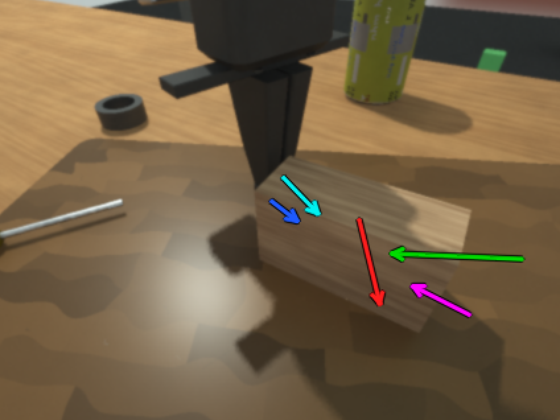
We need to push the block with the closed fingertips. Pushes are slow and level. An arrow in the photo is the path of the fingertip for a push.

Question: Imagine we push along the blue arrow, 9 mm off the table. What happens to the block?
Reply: It slides along with almost no turn.

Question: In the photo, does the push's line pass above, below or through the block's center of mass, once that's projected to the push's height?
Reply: Through it

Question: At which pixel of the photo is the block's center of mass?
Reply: (350, 238)

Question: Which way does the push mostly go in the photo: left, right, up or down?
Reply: right

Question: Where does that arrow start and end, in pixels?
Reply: From (271, 201) to (297, 221)
